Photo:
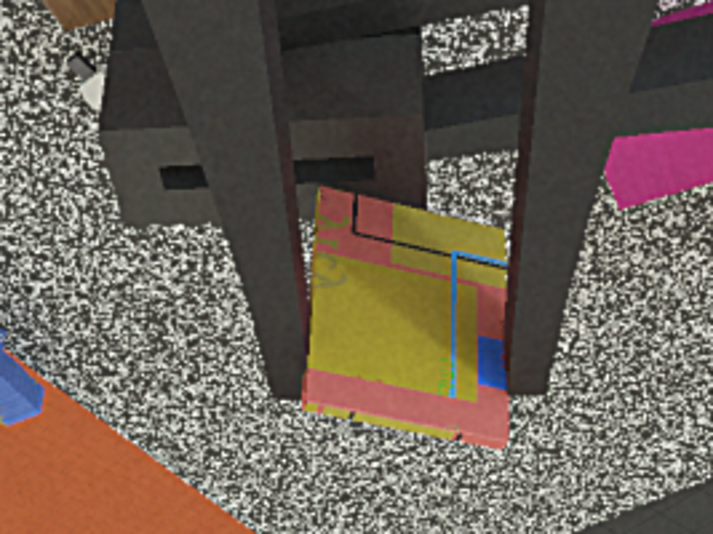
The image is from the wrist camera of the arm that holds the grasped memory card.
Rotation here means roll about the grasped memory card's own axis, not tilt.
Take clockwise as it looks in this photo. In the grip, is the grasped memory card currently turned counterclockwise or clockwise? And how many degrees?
Clockwise, 19 deg
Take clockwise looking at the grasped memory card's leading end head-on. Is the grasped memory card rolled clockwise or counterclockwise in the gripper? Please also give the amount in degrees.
Counterclockwise, 19 deg
